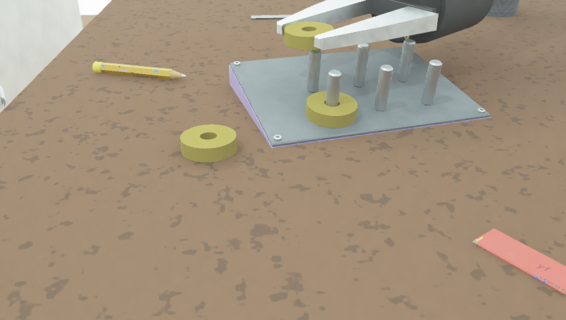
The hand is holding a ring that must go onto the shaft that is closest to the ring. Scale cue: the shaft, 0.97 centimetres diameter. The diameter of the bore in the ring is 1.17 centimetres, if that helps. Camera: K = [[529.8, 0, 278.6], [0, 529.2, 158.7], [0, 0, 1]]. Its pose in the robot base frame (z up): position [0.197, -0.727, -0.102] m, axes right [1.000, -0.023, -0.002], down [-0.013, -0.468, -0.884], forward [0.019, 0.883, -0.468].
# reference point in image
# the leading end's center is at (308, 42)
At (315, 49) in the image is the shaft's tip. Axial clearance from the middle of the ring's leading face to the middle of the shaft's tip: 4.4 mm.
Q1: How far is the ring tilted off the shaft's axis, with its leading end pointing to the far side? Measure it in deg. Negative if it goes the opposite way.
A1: -4
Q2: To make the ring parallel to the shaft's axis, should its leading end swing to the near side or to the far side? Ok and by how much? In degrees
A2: 4 deg to the far side
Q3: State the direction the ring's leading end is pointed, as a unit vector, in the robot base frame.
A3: [0.02, 0.06, -1.00]
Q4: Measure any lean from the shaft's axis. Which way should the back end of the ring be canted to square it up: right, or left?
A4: It should be canted right.
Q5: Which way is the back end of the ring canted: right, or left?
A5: It's canted left.
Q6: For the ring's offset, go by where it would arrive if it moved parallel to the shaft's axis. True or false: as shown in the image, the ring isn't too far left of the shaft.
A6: False
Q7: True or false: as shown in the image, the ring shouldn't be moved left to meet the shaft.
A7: True
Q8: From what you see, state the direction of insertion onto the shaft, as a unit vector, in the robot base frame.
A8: [-0.04, 0.13, -0.99]
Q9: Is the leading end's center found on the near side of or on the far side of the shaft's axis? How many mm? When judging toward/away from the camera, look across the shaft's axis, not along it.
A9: 2.6 mm to the far side
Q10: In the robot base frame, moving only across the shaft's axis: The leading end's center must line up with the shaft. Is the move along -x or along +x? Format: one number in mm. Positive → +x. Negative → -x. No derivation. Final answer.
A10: 5.3
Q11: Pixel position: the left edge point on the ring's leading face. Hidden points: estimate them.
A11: (284, 42)
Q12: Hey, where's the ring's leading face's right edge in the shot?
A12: (333, 42)
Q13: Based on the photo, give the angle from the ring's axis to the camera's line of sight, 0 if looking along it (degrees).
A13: 71
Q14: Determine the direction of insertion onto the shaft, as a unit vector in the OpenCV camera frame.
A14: [-0.04, 0.82, 0.58]
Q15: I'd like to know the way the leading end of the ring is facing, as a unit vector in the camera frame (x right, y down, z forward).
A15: [0.02, 0.86, 0.52]
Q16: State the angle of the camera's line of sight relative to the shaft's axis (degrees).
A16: 67
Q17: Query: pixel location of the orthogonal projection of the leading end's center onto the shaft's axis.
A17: (316, 44)
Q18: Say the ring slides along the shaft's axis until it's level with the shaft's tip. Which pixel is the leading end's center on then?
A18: (308, 47)
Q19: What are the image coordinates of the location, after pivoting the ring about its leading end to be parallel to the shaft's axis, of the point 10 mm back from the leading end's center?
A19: (309, 30)
